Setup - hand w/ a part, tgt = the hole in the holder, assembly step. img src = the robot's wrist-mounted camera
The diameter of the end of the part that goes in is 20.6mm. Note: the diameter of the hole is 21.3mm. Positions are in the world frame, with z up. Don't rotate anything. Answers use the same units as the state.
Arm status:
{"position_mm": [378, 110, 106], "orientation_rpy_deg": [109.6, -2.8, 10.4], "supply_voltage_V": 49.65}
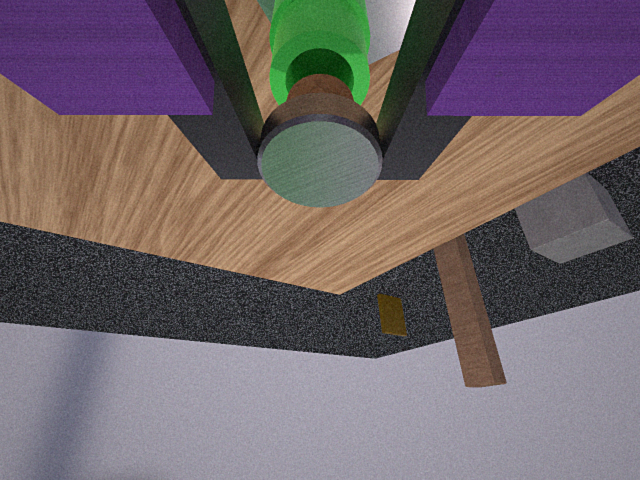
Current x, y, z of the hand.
[378, 110, 106]
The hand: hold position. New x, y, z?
[378, 110, 106]
